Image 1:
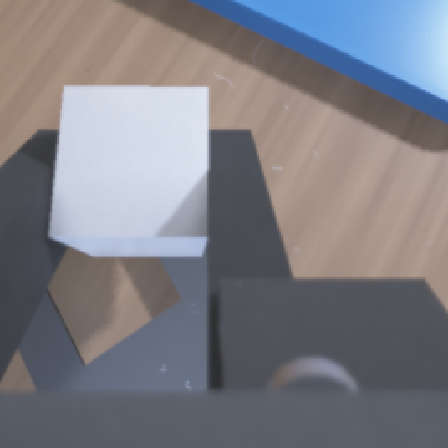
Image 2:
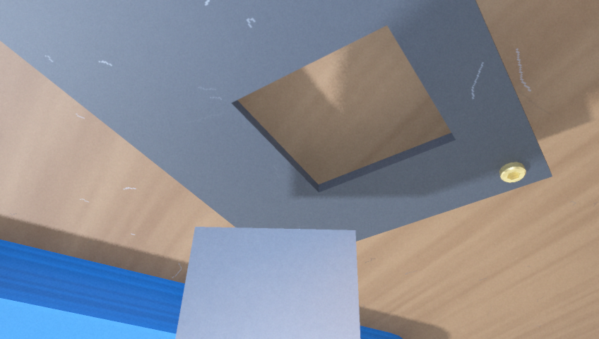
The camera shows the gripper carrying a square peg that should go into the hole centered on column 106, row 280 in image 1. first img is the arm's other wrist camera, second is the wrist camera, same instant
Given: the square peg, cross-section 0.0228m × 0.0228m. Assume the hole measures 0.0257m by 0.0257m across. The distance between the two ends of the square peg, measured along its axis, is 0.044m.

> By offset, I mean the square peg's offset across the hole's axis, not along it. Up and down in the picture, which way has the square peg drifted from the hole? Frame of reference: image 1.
Up
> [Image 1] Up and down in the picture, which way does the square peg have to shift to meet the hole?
Down
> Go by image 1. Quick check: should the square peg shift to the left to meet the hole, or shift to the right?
It should shift to the left.
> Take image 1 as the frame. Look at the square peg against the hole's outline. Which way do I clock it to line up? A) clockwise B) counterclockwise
B
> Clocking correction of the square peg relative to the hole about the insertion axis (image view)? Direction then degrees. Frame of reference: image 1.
CCW 32 deg
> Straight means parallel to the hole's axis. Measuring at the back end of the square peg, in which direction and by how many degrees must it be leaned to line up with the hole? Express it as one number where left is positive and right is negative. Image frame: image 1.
+2°
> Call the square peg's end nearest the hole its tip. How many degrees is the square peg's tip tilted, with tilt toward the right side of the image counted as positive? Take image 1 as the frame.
-2°
